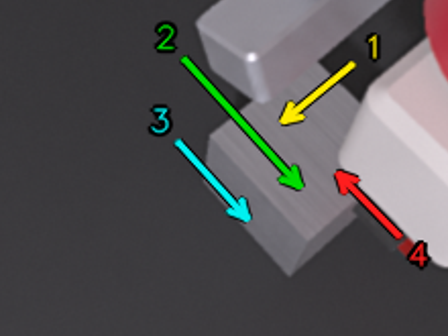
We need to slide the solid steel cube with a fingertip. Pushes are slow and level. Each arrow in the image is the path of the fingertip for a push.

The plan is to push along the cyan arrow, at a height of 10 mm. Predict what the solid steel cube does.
It slides, and turns counterclockwise by about 40° (seen from above).
